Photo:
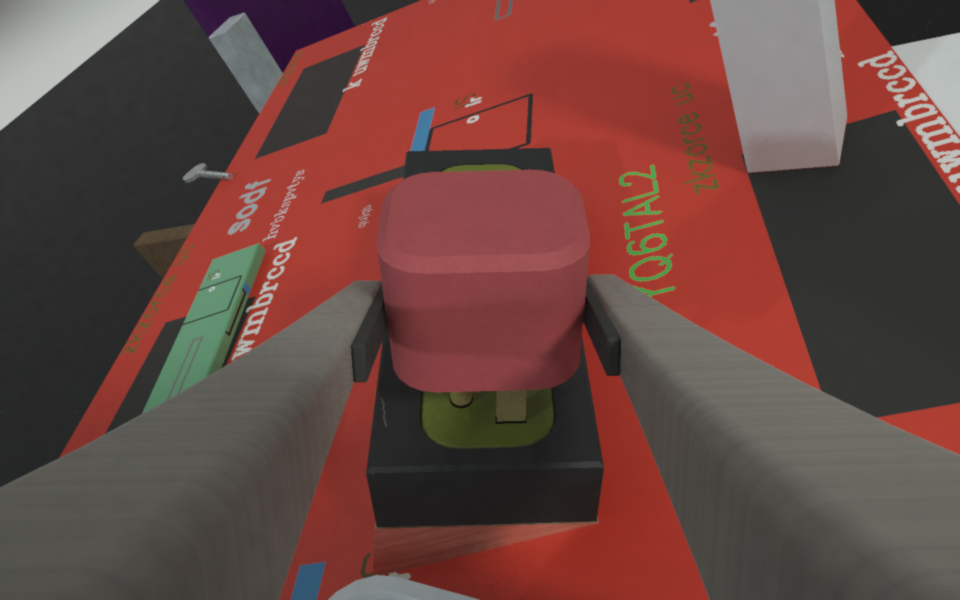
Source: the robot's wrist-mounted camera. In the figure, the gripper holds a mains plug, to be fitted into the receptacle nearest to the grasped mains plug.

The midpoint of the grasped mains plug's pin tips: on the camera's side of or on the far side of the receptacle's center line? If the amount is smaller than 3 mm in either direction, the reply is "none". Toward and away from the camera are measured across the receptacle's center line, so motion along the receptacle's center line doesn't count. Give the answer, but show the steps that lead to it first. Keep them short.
Tip at (487, 398), receptacle at (487, 398)
Gap along the axis ≈ 0.1 mm
Pushed straight in, it lands at (487, 398)
Its miss has a component of 0.0 px towards the camera
Scale that way ≈ 3.32 px/mm
Offset = 0.0 / 3.32 = 0.0 mm
=> none
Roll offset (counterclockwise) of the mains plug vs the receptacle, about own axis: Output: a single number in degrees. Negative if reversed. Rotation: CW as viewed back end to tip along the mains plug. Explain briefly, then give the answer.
Across its tip, its midline runs from (451, 399) to (523, 397)
Matched to the receptacle, that would run from (451, 399) to (523, 397)
So it's rolled about 0°
=> 0
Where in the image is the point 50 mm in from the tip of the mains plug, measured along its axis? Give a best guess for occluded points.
(482, 215)
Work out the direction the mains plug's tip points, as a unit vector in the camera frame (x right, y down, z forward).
[0.02, 0.76, 0.65]
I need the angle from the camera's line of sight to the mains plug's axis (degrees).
42°
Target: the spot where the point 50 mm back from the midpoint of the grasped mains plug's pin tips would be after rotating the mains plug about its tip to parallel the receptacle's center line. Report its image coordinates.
(482, 215)
